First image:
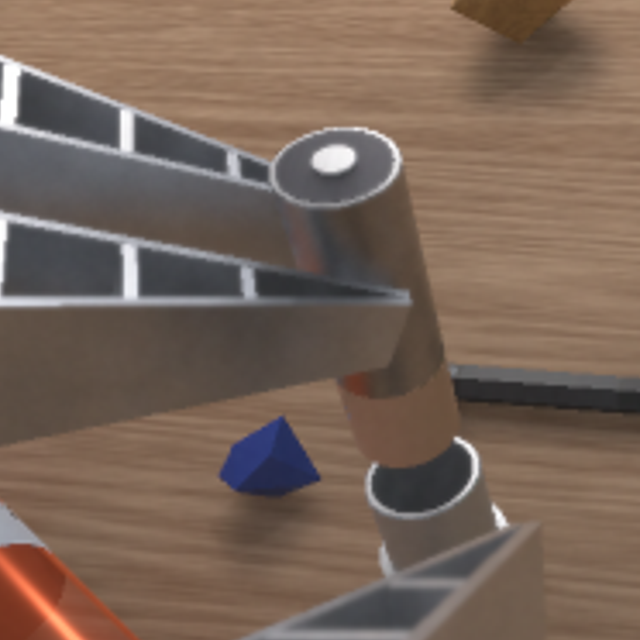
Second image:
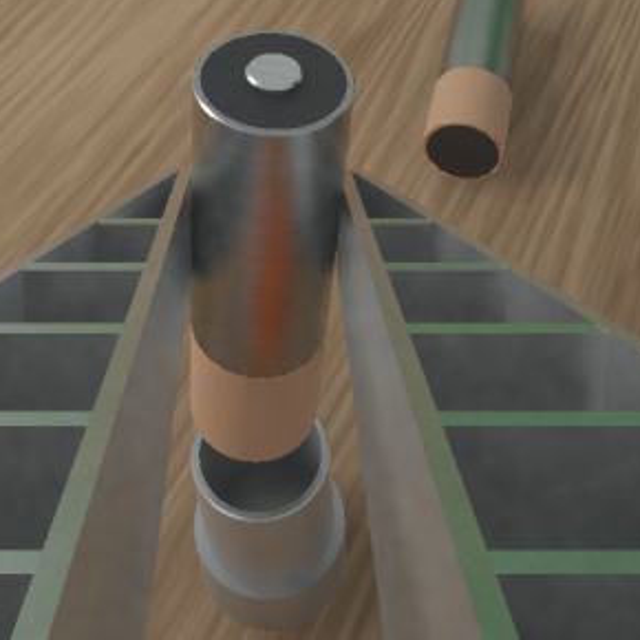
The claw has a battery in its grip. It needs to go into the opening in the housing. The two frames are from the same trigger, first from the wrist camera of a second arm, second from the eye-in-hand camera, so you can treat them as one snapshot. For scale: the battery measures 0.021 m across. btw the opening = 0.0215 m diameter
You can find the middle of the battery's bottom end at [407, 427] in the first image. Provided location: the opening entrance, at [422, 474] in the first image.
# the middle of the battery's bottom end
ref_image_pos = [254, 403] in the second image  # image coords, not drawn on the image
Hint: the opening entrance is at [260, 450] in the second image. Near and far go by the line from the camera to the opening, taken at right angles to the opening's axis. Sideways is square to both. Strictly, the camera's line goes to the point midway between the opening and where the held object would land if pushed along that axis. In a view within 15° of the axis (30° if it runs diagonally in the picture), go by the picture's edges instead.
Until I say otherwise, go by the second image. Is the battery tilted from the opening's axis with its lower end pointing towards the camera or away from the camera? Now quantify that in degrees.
1 degree towards
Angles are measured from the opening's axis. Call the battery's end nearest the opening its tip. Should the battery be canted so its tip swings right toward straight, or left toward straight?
Right
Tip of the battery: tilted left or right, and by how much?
Left by 6°
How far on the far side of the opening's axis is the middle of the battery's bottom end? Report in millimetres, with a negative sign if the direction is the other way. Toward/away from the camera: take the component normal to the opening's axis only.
0.0
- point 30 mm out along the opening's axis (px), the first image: [390, 373]
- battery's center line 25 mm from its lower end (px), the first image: [385, 346]
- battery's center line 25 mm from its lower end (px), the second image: [260, 305]
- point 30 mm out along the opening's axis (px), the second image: [246, 347]
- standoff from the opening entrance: 14.4 mm
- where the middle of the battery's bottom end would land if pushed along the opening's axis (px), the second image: [260, 450]
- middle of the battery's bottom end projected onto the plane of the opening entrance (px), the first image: [422, 474]
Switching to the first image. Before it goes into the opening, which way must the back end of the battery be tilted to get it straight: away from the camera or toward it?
The back end must be tilted 6° away from the camera.
